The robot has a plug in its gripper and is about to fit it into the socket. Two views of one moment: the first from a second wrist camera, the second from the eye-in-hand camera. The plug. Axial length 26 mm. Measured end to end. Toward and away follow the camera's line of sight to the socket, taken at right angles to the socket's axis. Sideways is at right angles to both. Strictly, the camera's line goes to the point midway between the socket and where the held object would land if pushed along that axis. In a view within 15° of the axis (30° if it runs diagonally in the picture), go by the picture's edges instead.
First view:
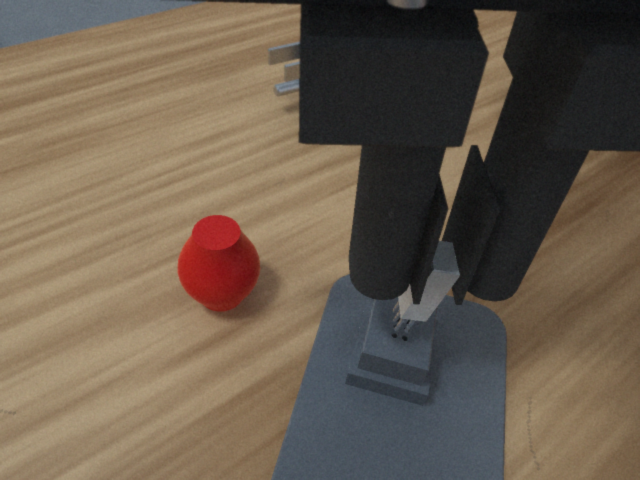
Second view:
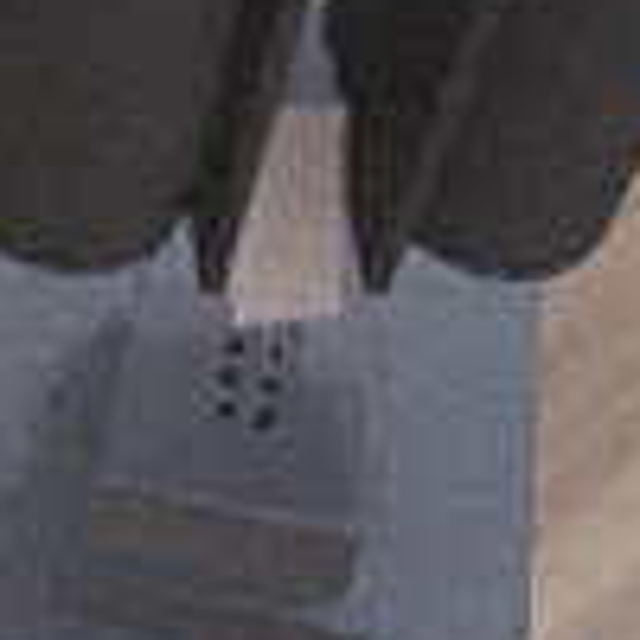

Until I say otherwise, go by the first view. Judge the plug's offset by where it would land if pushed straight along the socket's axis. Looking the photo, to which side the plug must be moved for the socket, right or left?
Right
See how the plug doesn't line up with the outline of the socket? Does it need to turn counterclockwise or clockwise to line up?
clockwise
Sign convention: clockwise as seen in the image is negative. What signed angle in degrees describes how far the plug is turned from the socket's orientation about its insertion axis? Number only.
15
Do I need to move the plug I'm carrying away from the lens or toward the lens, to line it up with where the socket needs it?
I need to move it away from the lens.
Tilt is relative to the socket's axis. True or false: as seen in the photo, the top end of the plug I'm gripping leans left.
False
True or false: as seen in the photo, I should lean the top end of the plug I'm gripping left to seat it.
True
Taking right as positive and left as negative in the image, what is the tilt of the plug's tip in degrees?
-8°
